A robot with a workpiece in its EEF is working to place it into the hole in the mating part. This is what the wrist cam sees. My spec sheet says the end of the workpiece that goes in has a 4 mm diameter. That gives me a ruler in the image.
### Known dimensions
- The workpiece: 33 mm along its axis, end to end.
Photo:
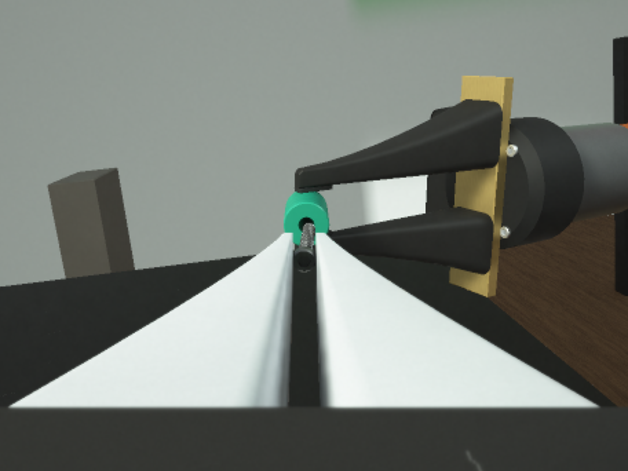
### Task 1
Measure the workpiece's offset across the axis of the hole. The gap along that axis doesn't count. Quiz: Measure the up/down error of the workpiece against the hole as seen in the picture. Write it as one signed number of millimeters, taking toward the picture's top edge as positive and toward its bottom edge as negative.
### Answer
+4.1 mm
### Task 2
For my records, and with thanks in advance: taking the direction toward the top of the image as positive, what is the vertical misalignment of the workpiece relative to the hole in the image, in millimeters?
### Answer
+4.1 mm
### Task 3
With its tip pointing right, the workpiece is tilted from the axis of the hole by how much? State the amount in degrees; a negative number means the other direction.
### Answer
3
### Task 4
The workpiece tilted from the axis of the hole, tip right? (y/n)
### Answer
yes
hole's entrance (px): x=306, y=225
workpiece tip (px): x=309, y=229
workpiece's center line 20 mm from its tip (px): x=306, y=247
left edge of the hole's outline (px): x=298, y=225
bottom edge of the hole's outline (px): x=306, y=232
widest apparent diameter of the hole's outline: 16 px
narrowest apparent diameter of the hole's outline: 16 px
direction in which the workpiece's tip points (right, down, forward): [0.05, -0.29, 0.96]
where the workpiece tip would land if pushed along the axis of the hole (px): x=308, y=213
